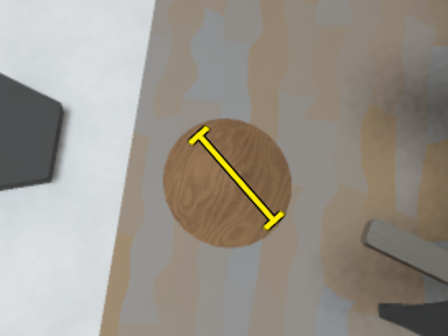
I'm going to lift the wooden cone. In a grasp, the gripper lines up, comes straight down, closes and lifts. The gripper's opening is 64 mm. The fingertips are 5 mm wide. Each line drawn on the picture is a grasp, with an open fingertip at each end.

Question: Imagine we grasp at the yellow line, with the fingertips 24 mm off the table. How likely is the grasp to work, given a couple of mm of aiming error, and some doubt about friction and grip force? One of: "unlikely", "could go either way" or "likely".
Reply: unlikely
